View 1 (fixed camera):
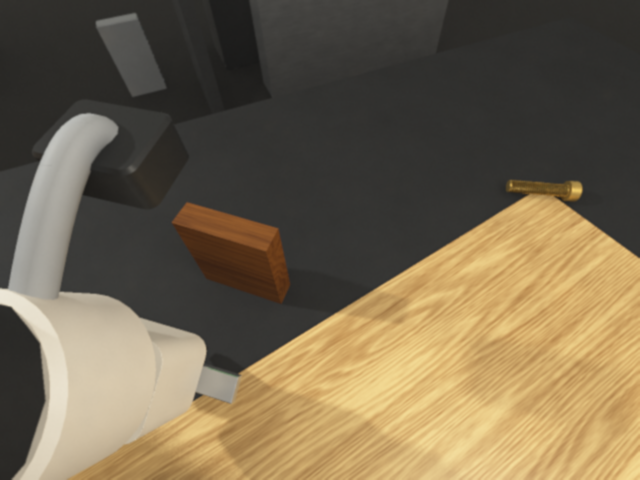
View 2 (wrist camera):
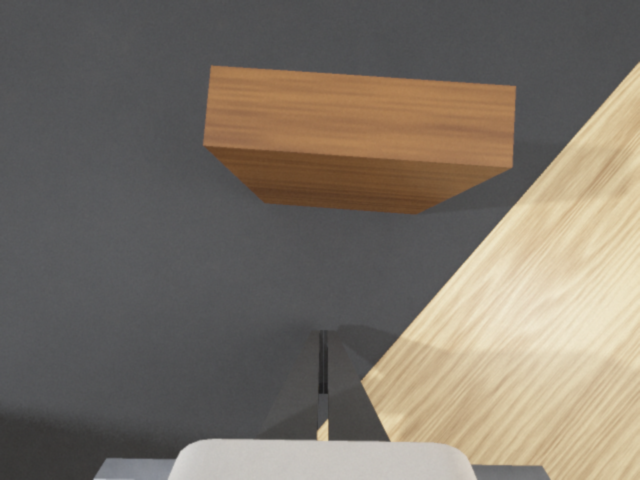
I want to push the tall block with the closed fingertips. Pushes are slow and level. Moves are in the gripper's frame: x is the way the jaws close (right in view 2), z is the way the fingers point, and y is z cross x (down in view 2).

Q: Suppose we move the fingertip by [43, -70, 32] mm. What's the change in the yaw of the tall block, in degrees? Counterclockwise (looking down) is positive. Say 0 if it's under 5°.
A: 26

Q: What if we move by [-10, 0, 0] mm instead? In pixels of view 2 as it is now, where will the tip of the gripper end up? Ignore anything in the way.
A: [300, 334]
